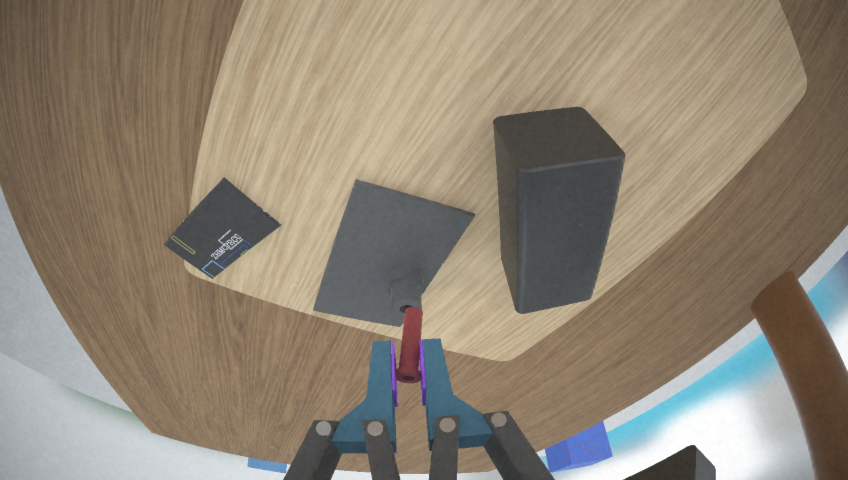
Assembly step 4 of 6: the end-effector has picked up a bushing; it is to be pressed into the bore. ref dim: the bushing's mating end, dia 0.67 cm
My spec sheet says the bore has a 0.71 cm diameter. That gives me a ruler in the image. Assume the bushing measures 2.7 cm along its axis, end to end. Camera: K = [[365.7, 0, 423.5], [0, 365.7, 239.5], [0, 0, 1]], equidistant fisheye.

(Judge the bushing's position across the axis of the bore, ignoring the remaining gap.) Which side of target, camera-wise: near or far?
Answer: Near.
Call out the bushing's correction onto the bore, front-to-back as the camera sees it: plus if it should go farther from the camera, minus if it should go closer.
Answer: +31.1 mm
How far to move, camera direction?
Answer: 31.1 mm away from the camera.
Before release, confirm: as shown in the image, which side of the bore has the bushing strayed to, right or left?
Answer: Right
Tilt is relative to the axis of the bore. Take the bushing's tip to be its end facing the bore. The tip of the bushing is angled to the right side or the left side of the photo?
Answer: It is angled to the right side.
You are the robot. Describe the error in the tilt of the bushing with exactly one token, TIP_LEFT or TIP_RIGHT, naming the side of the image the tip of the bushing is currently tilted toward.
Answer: TIP_RIGHT
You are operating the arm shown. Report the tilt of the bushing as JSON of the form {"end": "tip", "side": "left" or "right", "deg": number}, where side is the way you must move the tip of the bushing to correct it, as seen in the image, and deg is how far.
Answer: {"end": "tip", "side": "left", "deg": 8}
